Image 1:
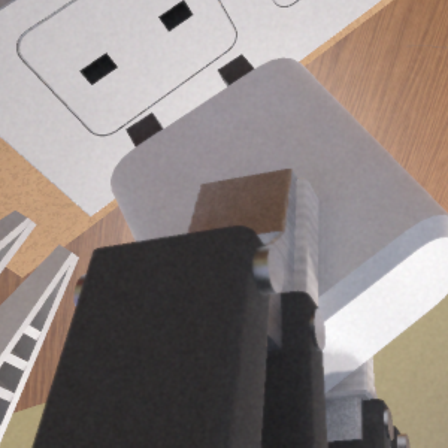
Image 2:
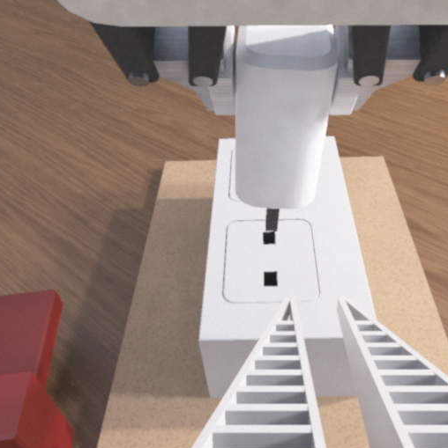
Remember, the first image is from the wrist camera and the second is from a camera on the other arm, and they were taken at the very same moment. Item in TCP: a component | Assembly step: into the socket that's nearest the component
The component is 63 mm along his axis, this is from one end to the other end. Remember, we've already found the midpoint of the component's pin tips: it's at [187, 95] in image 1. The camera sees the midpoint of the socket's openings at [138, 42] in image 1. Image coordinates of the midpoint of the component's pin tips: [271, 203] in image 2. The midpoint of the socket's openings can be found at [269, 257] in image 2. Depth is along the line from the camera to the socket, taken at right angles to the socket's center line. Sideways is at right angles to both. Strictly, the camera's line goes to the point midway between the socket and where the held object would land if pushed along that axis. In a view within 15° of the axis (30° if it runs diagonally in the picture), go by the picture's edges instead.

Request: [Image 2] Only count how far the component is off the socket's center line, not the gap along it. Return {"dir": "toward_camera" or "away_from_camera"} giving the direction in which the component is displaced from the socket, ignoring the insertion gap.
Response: {"dir": "away_from_camera"}
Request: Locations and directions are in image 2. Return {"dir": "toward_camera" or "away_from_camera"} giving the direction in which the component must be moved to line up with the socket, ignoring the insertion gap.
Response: {"dir": "toward_camera"}
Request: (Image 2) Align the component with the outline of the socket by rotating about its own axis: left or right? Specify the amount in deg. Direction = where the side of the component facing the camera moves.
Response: Right, 2°
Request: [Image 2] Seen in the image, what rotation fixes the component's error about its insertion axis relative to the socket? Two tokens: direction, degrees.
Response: anticlockwise 2
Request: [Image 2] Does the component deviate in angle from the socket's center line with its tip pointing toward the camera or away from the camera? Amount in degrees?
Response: Away, 3°
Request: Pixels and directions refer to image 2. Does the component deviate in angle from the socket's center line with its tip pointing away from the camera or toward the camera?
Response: Away
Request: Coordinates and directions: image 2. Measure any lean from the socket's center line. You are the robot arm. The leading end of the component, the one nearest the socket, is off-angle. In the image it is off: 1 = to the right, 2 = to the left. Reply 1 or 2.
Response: 2
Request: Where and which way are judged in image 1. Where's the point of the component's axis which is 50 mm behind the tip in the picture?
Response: [311, 270]
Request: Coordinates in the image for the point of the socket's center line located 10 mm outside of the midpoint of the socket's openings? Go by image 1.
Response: [153, 60]
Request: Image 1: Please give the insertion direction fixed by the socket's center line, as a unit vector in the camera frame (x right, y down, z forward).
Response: [-0.55, -0.48, 0.69]
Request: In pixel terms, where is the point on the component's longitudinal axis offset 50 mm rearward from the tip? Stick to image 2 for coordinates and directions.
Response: [283, 69]
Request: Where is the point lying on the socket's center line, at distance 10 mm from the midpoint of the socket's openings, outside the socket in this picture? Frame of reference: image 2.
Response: [269, 239]
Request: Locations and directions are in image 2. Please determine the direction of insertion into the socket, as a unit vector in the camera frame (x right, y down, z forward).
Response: [0.02, 0.72, 0.70]
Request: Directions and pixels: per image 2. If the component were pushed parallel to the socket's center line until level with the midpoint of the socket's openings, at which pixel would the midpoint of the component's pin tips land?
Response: [271, 255]
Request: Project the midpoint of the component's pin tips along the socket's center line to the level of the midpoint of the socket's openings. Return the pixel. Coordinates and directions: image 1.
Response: [143, 41]
